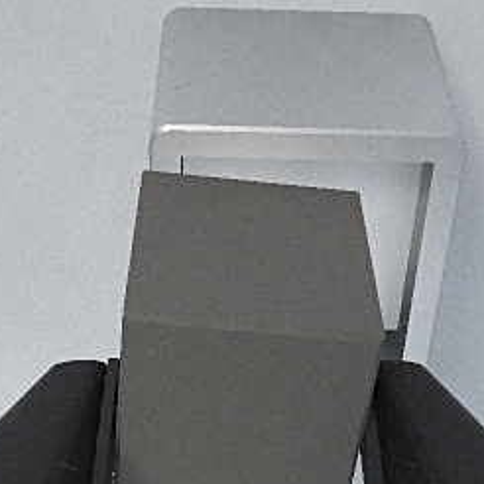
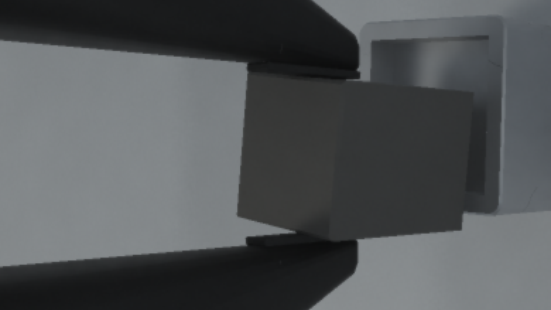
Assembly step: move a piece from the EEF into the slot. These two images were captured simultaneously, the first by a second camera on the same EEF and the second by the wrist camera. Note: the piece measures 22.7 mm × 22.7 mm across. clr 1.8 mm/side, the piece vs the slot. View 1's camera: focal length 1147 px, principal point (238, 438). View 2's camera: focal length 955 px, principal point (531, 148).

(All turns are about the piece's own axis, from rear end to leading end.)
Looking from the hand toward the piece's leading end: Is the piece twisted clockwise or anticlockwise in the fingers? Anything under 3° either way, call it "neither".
clockwise

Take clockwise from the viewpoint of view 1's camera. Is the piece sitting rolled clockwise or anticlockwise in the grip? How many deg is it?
clockwise, 6°
